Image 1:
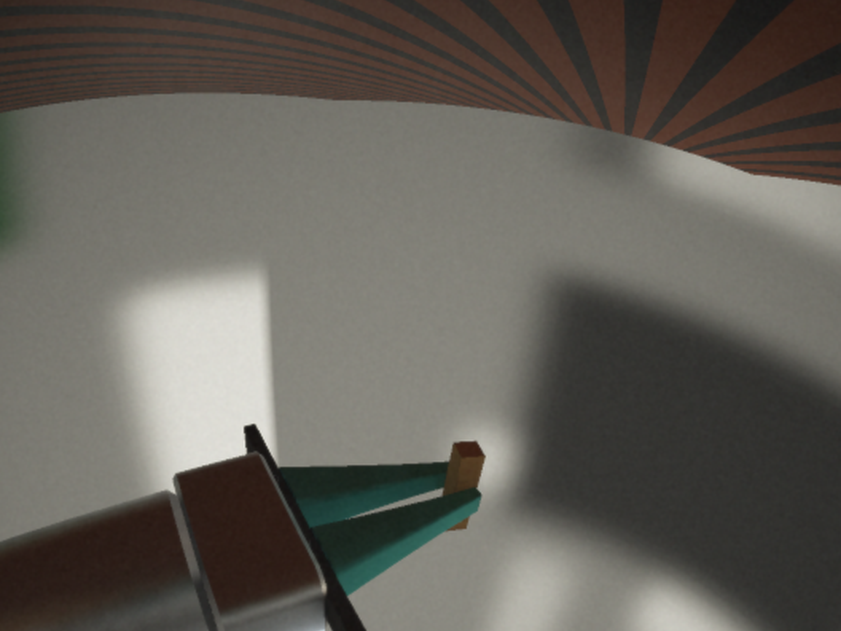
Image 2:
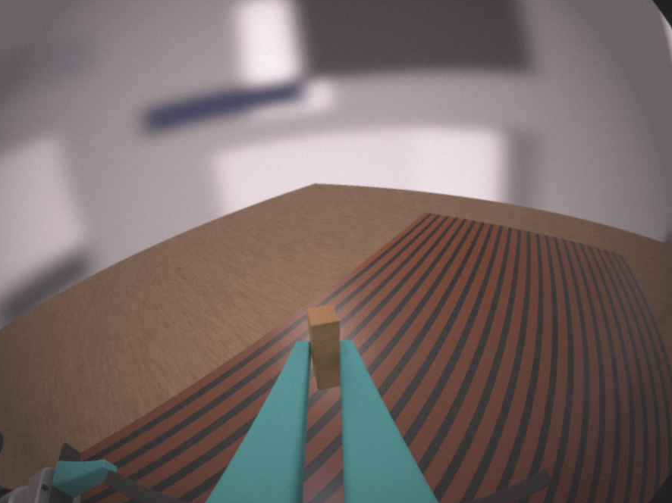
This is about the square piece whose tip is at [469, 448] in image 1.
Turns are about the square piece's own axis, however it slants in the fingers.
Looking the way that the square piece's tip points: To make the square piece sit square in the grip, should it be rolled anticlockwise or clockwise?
Clockwise
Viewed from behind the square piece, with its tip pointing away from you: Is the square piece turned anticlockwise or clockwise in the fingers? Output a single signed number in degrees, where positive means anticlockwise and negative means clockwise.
13
